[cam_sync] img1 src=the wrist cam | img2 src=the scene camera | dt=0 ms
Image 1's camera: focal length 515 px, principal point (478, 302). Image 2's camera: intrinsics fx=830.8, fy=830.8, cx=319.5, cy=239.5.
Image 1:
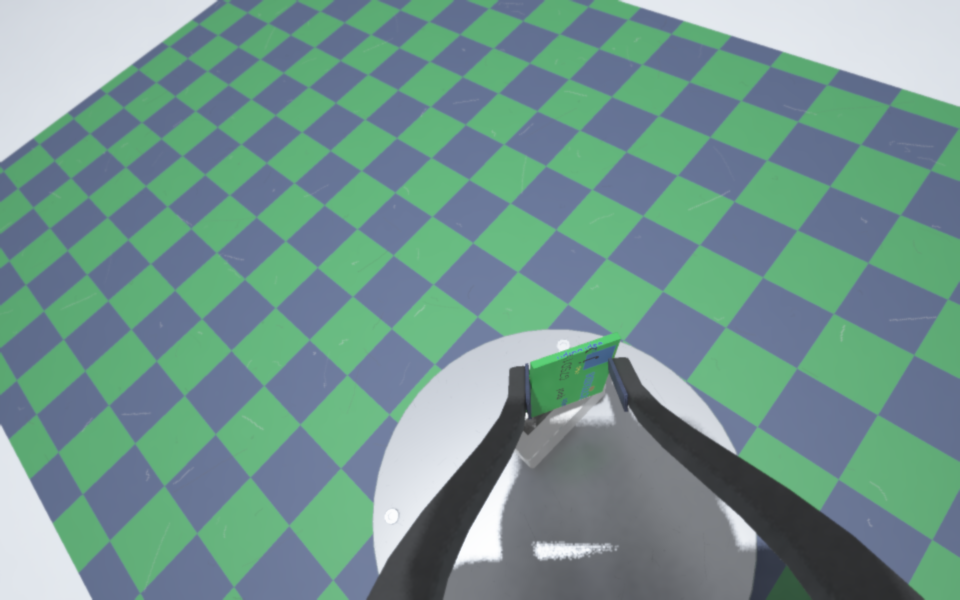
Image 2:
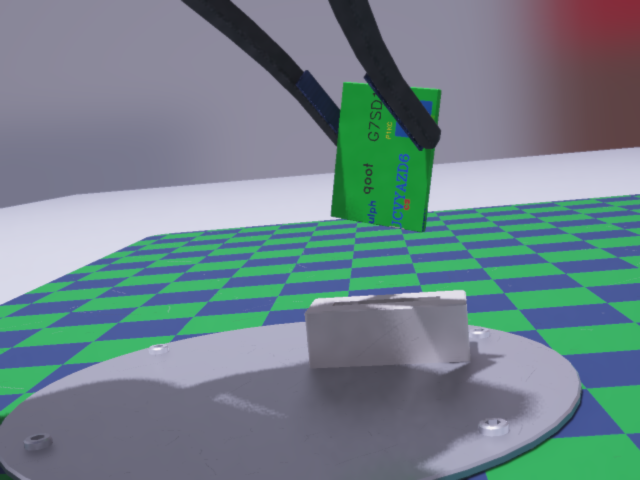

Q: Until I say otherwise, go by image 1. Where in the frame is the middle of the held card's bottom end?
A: (564, 402)
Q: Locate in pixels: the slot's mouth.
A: (550, 403)
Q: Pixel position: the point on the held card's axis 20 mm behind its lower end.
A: (571, 371)
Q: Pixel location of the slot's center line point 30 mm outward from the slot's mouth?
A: (543, 373)
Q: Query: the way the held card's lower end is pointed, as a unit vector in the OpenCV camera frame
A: [0.05, 0.57, 0.82]
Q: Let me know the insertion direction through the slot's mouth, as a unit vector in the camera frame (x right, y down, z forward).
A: [0.19, 0.46, 0.87]
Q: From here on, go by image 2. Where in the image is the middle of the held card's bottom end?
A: (376, 224)
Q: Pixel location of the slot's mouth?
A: (386, 300)
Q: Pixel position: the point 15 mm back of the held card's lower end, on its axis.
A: (383, 160)
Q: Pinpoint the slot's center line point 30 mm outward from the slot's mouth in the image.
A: (376, 179)
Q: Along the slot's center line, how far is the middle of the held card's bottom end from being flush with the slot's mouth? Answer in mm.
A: 20 mm
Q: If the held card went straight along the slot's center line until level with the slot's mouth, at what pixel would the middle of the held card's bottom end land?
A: (383, 307)
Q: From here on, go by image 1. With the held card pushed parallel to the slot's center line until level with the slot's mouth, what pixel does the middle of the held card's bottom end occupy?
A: (567, 419)
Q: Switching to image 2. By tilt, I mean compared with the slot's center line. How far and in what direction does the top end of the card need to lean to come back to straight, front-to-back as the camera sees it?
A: 1.6° away from the camera
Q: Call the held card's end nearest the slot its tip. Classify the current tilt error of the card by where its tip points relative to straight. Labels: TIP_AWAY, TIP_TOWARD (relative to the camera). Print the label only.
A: TIP_AWAY
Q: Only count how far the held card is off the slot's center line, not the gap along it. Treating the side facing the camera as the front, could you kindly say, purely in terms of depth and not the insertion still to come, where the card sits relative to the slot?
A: In front of it
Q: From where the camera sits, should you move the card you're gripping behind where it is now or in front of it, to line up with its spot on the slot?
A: Behind
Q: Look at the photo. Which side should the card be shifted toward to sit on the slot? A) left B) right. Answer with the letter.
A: B
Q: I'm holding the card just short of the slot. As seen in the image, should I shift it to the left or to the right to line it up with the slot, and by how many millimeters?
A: To the right, 1 mm
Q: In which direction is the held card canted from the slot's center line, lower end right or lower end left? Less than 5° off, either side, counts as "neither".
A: Left
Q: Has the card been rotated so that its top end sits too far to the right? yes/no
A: yes
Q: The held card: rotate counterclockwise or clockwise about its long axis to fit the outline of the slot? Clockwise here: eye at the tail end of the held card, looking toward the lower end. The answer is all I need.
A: Counterclockwise
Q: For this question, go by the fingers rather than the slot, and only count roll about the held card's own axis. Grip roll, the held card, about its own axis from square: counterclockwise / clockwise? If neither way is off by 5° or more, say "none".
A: Counterclockwise
